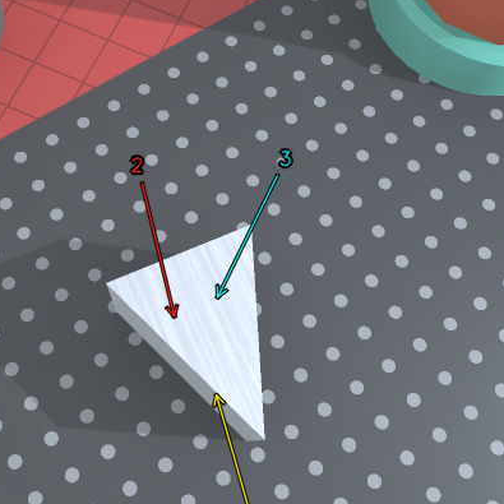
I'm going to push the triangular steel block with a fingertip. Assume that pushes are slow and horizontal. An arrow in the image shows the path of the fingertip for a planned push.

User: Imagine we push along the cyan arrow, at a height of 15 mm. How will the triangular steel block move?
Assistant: It slides along with almost no turn.

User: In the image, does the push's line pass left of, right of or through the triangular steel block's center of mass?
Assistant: Through it

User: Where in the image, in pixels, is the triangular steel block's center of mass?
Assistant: (202, 325)

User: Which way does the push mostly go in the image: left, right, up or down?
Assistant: down

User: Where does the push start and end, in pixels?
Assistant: From (277, 175) to (217, 297)
